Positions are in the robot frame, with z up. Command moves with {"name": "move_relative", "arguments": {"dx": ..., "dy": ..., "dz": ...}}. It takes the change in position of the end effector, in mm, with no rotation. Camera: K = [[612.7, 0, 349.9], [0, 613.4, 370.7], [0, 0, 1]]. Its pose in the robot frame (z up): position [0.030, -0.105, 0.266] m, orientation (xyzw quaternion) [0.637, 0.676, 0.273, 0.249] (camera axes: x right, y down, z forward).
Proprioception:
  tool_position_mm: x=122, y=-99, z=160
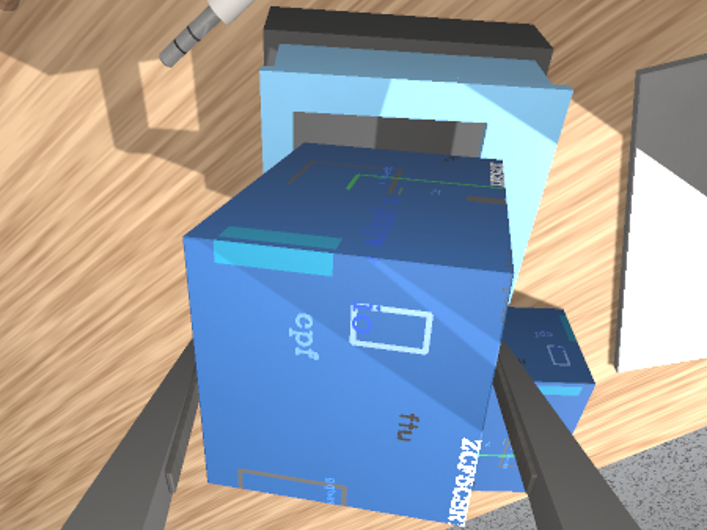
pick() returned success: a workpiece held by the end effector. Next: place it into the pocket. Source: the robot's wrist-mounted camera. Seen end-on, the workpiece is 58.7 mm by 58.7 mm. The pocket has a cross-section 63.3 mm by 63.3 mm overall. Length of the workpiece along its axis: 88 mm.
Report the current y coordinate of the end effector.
-99 mm
